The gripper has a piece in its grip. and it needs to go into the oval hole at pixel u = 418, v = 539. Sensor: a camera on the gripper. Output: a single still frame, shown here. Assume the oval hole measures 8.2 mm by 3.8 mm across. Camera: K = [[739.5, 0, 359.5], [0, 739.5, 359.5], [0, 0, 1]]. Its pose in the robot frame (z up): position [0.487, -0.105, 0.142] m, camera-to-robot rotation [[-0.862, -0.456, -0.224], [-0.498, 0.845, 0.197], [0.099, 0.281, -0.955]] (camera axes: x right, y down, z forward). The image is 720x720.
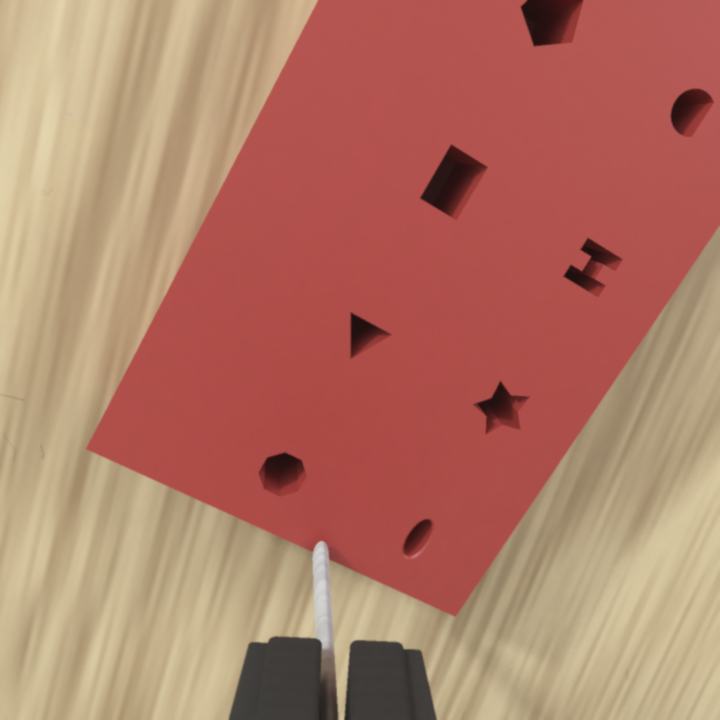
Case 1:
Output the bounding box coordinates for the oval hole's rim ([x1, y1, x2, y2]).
[403, 520, 432, 557]
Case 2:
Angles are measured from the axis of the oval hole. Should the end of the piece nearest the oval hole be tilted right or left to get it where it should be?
left
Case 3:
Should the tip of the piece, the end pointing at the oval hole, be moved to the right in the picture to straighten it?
No
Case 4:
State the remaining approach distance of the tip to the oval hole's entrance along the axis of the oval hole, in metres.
0.0009 m
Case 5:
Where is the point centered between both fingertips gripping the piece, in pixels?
(332, 689)
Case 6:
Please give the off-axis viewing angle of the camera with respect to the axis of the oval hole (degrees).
32
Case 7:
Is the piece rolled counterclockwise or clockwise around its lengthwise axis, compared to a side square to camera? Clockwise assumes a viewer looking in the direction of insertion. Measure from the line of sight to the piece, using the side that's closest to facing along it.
Clockwise
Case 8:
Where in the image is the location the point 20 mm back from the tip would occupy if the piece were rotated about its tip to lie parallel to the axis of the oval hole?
(326, 626)
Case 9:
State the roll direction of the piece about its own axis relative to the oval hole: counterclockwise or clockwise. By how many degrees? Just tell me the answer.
27° counterclockwise
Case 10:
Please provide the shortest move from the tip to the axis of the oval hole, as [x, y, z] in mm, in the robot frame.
[-14.5, -10.7, 0.0]
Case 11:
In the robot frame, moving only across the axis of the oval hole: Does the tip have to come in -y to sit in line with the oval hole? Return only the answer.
Yes
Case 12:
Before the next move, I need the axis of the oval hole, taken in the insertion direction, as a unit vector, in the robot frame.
[0.00, 0.00, -1.00]
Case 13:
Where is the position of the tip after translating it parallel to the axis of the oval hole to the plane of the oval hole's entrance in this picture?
(320, 554)
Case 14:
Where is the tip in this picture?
(320, 556)
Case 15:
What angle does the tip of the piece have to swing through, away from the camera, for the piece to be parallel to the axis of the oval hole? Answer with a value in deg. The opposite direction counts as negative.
11
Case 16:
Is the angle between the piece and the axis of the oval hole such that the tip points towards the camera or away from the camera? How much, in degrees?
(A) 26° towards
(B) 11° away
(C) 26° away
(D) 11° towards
D
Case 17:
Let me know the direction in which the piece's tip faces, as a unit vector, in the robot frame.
[0.09, -0.18, -0.98]
